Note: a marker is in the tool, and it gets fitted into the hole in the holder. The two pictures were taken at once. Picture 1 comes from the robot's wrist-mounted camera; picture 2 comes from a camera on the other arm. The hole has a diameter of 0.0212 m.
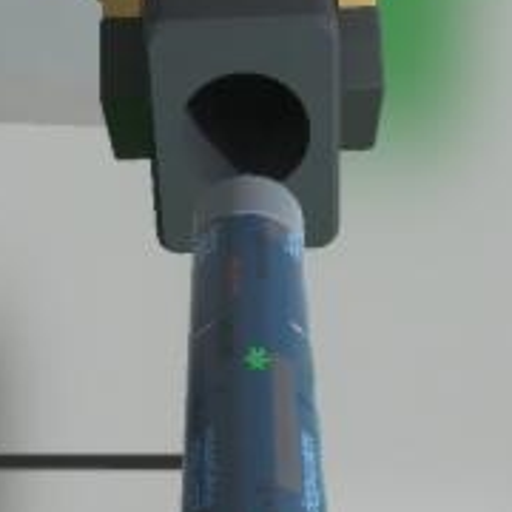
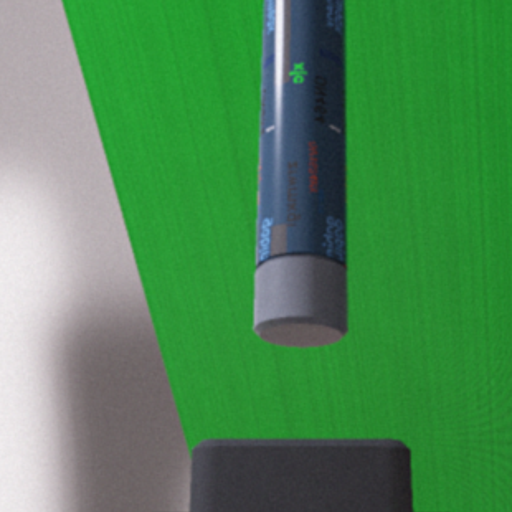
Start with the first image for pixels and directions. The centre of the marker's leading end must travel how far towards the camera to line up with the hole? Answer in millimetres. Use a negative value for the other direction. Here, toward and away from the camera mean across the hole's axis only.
3.8

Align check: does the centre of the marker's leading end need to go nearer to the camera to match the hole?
Yes
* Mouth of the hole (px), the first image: (244, 134)
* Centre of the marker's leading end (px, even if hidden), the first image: (247, 220)
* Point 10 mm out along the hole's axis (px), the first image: (245, 163)
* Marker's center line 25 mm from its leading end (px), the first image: (249, 313)
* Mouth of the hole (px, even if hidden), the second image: (301, 456)
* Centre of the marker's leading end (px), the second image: (301, 336)
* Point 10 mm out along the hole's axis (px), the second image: (301, 394)
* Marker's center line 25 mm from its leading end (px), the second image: (302, 203)
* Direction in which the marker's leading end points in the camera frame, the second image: [-0.01, 0.95, -0.30]
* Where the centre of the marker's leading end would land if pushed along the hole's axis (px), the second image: (301, 459)
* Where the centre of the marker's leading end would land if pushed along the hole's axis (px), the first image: (245, 155)

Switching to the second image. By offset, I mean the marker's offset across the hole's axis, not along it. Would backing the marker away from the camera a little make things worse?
Yes

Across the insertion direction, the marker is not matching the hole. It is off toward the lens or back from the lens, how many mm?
Back from the lens, 3.8 mm.
